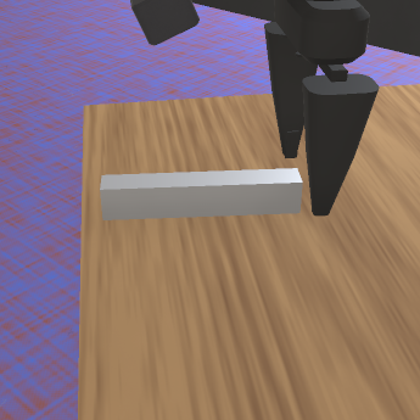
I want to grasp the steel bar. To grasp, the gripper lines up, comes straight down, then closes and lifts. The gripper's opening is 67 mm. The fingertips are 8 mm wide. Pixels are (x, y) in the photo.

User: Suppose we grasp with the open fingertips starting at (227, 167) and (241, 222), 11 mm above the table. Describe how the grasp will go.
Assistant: It's held firmly, and lifts cleanly.
